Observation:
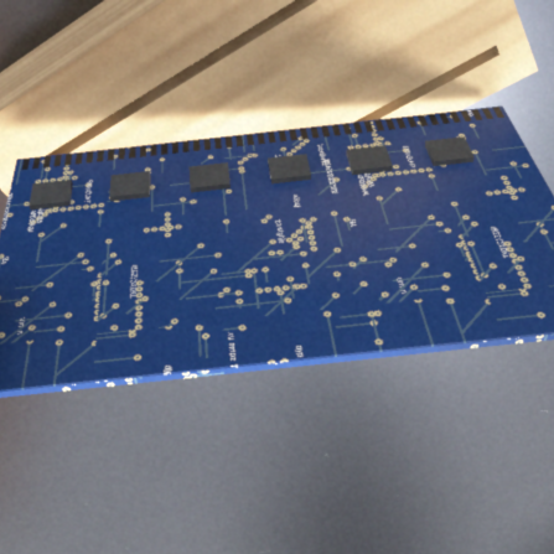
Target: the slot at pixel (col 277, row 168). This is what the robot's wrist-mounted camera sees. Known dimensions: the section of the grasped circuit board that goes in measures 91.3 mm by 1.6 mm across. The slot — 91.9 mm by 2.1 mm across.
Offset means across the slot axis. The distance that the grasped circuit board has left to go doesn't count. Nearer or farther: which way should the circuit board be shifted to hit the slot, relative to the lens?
Farther

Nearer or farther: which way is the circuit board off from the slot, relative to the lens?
Nearer

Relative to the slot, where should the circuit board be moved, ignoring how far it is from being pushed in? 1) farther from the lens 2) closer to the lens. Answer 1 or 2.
1

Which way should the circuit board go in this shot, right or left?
It should go right.

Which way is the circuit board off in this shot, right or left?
It's off to the left.

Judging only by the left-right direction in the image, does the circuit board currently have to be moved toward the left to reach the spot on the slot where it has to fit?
No

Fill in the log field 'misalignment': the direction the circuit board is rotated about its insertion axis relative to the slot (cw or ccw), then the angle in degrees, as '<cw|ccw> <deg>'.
cw 27

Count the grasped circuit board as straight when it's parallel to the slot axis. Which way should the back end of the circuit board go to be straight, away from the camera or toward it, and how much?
Toward the camera, 5 degrees.

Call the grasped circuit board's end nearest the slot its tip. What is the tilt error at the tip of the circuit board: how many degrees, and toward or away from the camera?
5° toward the camera

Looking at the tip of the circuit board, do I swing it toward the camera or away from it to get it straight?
Away

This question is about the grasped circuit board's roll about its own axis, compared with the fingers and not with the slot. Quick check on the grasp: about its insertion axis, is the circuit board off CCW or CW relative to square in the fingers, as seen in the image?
CCW

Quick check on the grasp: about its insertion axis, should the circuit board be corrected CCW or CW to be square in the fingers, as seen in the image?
CW

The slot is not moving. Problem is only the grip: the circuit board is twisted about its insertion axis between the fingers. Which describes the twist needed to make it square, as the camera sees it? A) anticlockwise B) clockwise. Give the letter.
B

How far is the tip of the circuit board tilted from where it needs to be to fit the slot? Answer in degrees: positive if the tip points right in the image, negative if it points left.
-3°
